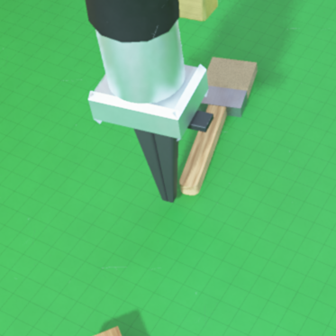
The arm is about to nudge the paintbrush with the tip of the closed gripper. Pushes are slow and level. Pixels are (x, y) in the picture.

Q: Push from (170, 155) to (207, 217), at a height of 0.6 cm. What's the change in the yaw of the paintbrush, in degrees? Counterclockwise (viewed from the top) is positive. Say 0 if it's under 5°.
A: 8
